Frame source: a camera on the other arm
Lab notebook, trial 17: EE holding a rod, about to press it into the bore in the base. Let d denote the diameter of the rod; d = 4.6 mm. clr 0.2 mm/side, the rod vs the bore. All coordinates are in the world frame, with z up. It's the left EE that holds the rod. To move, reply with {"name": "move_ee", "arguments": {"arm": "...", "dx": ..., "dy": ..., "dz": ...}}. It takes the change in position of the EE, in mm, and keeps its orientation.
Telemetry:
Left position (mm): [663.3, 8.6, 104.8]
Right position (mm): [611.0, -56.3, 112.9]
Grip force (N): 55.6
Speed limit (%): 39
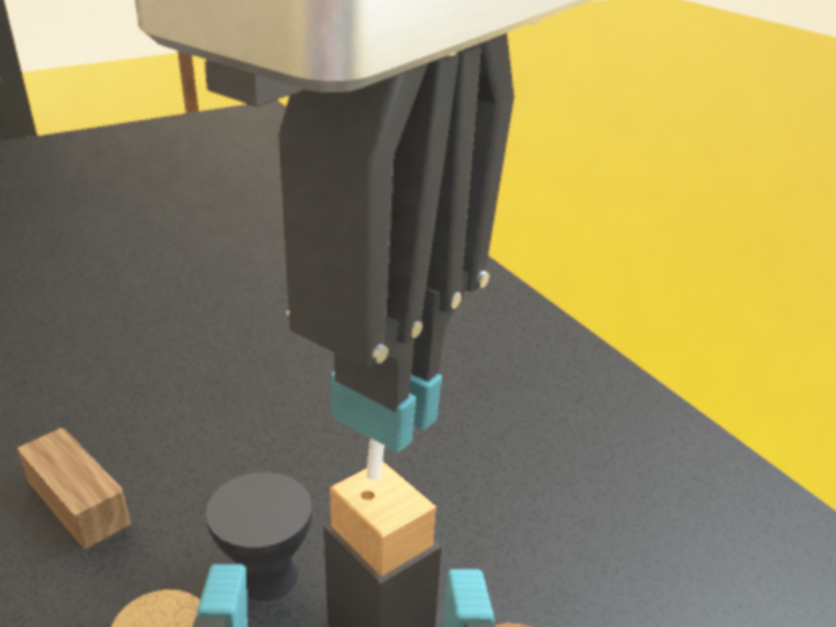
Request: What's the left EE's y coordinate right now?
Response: 8.6 mm
